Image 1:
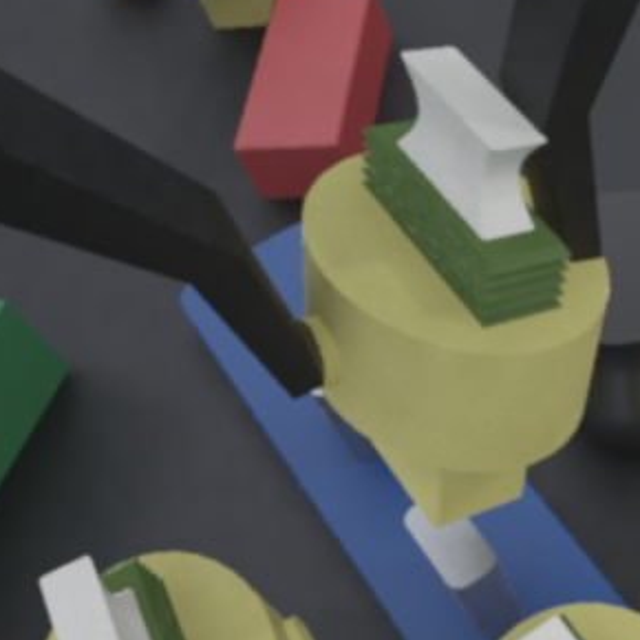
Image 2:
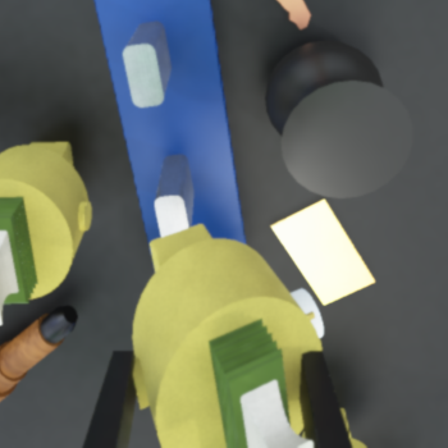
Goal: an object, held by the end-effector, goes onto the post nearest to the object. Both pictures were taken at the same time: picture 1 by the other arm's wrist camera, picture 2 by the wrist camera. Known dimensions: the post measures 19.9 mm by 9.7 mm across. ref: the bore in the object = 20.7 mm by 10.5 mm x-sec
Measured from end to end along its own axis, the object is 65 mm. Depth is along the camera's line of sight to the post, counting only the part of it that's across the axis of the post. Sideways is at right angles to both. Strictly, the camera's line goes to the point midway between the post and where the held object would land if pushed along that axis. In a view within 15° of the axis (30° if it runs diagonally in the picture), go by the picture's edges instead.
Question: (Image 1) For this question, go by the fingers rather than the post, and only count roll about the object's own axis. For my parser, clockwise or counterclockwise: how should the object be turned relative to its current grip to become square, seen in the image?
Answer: clockwise

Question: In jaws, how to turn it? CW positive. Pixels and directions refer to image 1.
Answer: +8°

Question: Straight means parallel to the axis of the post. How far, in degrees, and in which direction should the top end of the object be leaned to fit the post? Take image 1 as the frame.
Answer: 22° to the left

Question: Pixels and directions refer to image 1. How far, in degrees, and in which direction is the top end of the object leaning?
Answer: 22° to the right

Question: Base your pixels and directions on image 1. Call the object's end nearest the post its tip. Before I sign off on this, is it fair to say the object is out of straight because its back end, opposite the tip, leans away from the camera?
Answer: Yes

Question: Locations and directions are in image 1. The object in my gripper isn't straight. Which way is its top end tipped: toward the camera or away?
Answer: Away from the camera.

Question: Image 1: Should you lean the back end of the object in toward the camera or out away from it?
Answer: toward

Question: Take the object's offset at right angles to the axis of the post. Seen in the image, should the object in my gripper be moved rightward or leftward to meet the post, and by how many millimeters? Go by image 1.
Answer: Leftward, 5 mm

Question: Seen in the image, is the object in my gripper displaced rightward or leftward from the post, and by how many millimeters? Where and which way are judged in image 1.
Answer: Rightward, 5 mm
